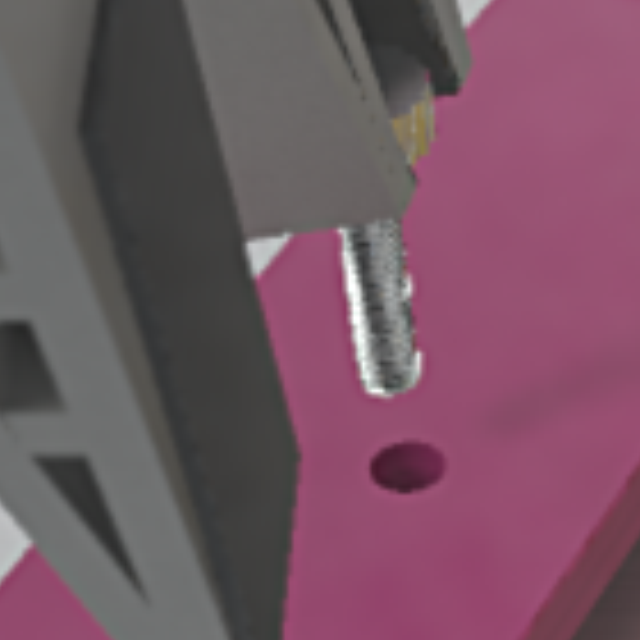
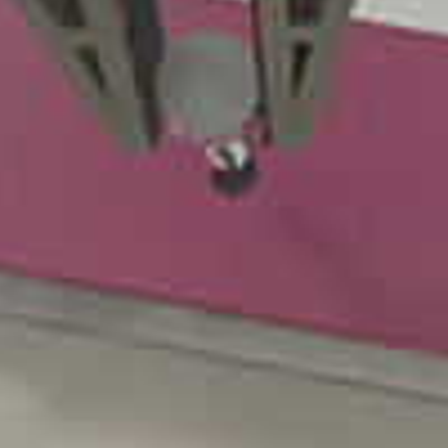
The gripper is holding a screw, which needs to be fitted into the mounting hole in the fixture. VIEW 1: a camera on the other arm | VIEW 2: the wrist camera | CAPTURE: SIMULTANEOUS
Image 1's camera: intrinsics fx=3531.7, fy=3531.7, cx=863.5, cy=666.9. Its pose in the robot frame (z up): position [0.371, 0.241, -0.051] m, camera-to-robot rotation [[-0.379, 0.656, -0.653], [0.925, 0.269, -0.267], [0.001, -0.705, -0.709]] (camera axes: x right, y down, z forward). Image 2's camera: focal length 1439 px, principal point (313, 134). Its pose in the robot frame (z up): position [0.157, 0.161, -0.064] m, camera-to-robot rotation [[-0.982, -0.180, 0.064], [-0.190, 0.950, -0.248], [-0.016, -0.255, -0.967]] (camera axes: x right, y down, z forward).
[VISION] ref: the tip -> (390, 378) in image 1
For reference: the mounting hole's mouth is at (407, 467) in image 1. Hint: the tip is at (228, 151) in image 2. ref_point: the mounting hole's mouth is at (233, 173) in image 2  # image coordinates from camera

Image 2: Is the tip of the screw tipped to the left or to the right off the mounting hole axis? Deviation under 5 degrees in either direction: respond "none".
none
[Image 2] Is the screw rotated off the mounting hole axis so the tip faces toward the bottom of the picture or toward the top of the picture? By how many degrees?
0 degrees
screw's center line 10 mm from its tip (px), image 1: (378, 283)
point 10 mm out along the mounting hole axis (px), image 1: (396, 377)
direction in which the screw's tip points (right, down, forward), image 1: [0.00, 0.71, 0.71]
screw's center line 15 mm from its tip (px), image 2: (219, 119)
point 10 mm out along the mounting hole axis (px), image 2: (228, 155)
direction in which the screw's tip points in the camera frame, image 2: [0.01, 0.26, 0.97]
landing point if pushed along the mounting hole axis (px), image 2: (233, 168)
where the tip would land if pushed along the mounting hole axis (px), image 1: (401, 466)
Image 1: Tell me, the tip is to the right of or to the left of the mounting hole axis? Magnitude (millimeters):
1 mm left
